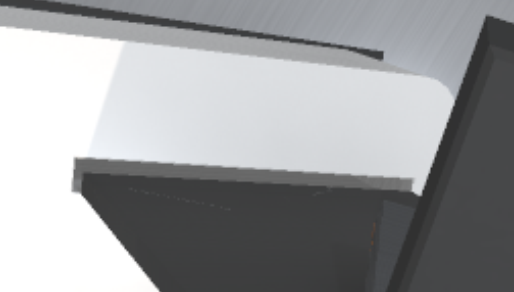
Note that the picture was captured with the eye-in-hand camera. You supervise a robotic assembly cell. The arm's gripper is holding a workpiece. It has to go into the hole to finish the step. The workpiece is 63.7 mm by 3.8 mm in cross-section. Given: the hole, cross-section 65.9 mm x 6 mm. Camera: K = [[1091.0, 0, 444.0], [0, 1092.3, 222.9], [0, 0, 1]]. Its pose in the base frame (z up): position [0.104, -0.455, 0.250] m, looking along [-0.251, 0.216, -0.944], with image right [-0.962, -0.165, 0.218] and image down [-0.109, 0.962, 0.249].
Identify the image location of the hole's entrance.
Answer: (256,185)

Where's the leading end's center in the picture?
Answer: (258,192)

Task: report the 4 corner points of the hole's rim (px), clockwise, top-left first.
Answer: (75,158), (413,179), (409,207), (72,191)

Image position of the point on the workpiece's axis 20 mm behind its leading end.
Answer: (297,221)

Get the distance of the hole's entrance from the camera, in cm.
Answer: 20.7 cm

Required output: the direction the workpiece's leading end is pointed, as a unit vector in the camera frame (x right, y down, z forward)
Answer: [-0.48, -0.27, 0.84]

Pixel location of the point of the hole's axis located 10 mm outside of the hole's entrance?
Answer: (275,198)

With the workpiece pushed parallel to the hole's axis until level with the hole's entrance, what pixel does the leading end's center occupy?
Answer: (255,190)

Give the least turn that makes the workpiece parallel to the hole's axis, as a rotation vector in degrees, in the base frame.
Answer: [0, 0, 0]

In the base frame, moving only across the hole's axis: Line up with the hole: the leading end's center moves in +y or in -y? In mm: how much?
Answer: 1.0 mm -y

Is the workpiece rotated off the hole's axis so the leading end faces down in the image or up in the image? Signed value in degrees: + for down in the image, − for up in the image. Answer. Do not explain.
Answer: 0

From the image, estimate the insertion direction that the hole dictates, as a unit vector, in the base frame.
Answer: [0.28, 0.00, -0.96]

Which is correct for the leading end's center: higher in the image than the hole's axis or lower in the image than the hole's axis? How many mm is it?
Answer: 1.0 mm lower
